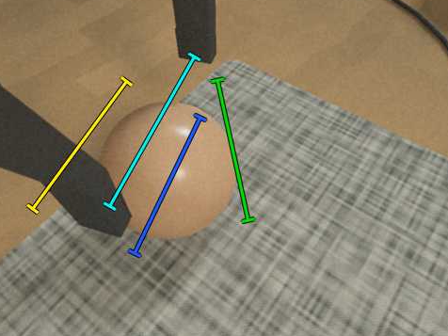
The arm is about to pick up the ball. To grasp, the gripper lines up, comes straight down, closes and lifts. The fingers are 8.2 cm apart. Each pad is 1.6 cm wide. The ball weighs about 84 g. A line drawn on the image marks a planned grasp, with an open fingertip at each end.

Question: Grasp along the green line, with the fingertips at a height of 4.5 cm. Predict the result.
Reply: It slips out as the fingers close.
